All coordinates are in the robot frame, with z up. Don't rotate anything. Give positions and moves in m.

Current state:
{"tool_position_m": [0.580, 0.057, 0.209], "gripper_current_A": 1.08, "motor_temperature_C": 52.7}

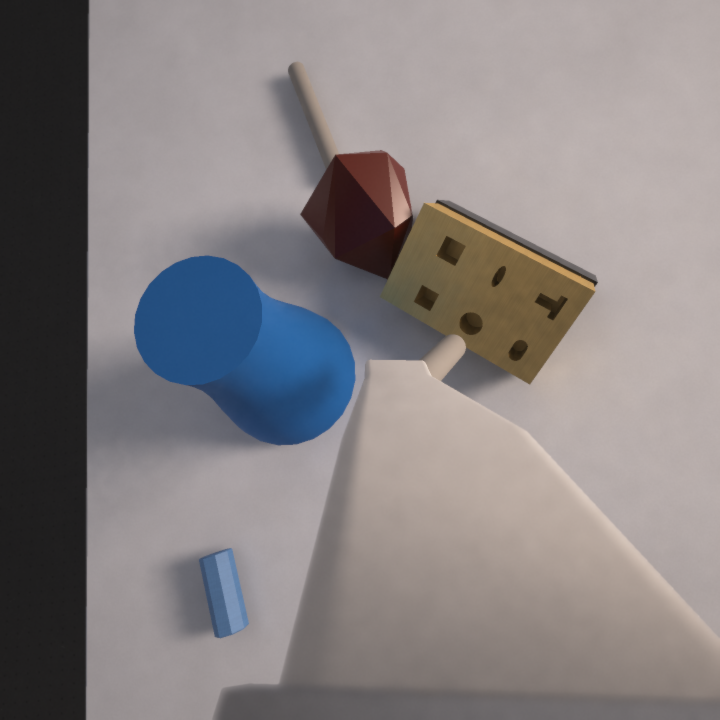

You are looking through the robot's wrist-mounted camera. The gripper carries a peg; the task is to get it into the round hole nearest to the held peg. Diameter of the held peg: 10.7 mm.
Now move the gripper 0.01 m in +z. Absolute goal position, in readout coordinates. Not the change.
[0.580, 0.057, 0.219]
